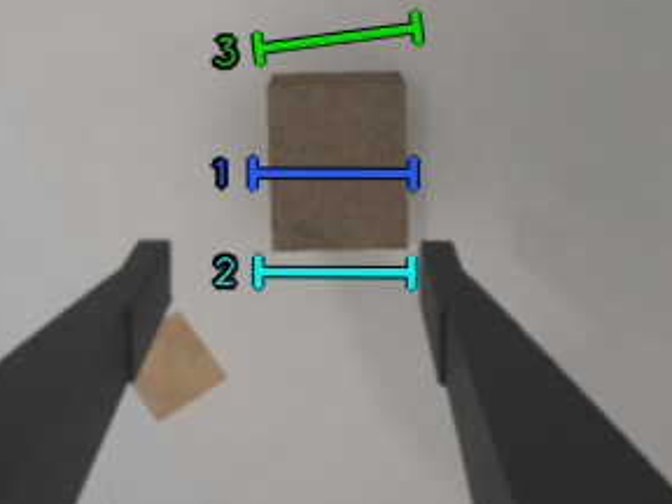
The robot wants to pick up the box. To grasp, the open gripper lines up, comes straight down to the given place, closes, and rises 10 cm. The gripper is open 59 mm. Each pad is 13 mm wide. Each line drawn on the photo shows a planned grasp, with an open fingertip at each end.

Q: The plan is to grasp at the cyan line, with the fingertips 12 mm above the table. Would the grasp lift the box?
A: No
